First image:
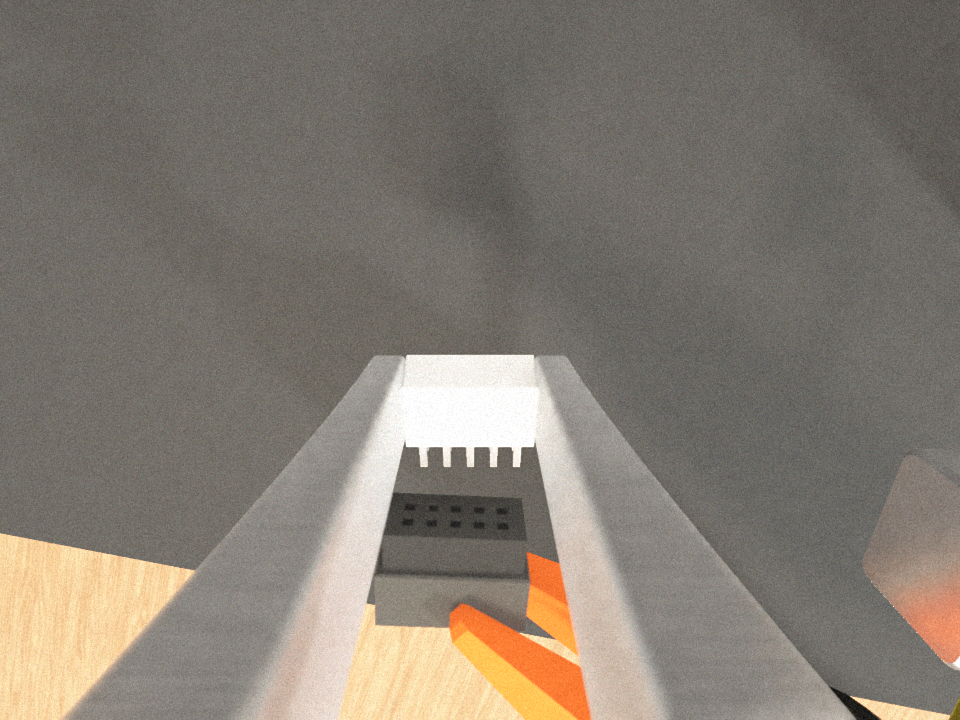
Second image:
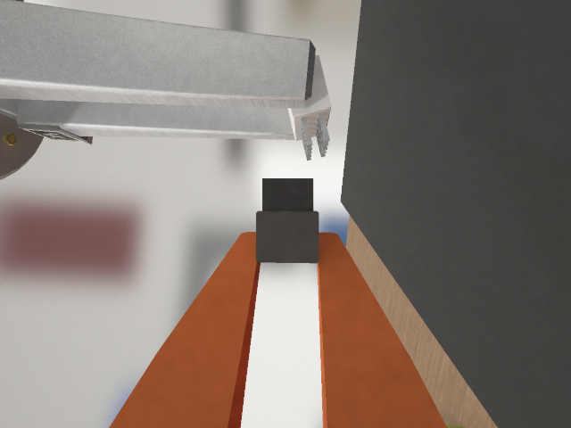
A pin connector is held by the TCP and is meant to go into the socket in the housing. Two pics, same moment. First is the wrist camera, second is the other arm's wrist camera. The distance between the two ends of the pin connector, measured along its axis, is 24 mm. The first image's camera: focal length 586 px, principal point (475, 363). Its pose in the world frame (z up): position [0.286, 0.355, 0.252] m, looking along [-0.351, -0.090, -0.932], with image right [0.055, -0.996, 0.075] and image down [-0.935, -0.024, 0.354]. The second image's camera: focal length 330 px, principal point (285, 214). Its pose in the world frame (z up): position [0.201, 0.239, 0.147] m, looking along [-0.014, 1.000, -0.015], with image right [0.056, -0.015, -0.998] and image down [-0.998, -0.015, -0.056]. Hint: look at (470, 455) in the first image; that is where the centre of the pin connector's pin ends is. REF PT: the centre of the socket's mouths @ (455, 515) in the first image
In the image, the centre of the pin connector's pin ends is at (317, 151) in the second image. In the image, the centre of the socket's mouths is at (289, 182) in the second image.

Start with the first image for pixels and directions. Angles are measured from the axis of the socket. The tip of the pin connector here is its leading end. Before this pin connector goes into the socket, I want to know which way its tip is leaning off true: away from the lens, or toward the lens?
Away from the lens
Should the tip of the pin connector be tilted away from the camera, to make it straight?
No
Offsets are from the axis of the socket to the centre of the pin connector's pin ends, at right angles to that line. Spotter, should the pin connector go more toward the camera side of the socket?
Yes
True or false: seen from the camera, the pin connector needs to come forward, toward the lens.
True
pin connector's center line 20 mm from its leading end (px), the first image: (469, 386)
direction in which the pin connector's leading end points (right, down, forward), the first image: [0.00, 0.80, 0.60]
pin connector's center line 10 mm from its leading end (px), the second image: (310, 121)
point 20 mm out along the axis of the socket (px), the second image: (290, 121)
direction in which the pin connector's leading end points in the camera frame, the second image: [0.22, 0.97, -0.06]
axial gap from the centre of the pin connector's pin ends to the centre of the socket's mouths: 9.7 mm
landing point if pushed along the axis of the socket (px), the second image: (317, 181)
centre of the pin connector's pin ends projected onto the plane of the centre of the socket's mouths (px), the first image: (468, 491)
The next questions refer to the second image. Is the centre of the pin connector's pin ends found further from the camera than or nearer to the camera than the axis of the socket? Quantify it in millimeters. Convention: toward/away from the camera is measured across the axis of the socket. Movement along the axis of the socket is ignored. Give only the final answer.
nearer, 2.6 mm
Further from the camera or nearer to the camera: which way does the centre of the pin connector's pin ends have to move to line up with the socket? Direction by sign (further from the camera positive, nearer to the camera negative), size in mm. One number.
+2.6
